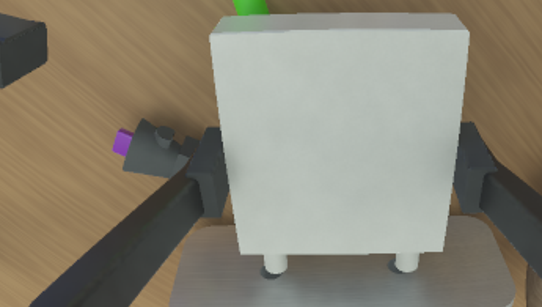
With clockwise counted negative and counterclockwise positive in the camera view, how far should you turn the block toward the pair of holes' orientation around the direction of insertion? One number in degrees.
+3°
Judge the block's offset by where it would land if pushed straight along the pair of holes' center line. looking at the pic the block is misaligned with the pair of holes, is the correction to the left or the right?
to the left
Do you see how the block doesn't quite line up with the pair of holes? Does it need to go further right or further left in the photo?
It needs to go further left.
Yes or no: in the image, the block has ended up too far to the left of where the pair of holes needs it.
No
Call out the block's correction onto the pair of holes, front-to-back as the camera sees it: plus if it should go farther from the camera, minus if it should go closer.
+1.4 mm
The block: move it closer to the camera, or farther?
Farther
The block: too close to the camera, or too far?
Too close
